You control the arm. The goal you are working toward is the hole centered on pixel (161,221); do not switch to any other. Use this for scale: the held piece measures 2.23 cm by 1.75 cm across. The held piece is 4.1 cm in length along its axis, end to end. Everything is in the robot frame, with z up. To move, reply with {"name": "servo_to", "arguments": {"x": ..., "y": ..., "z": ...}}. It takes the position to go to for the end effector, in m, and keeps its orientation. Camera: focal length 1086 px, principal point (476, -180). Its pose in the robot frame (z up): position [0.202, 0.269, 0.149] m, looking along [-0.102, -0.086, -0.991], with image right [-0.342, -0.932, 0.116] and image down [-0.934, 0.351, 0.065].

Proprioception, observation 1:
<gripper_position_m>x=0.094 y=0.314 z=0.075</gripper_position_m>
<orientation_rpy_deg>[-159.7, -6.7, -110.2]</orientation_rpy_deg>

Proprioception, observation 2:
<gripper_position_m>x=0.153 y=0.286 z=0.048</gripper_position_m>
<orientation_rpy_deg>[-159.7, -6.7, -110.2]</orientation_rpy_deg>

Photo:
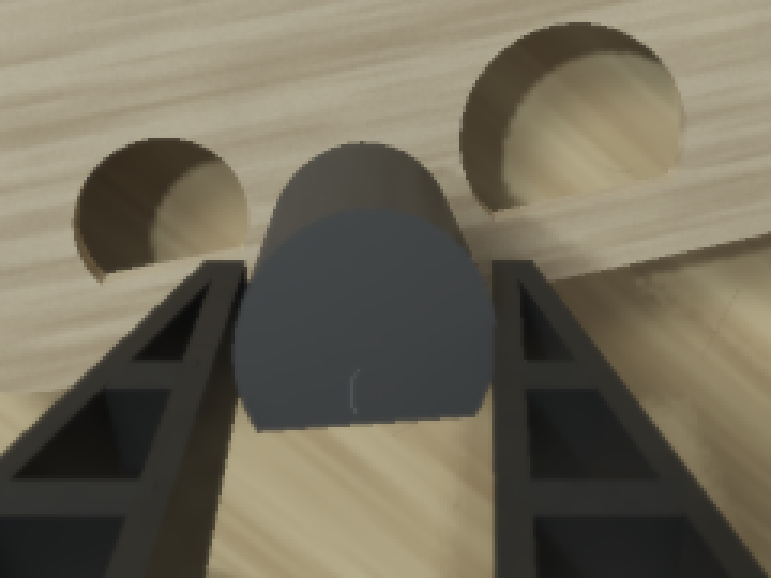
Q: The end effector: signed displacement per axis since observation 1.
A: x=0.059 y=-0.028 z=-0.027
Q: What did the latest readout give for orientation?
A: [-159.7, -6.7, -110.2]
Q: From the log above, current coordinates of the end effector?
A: x=0.153 y=0.286 z=0.048
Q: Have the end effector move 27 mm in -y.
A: {"name": "servo_to", "arguments": {"x": 0.153, "y": 0.259, "z": 0.048}}
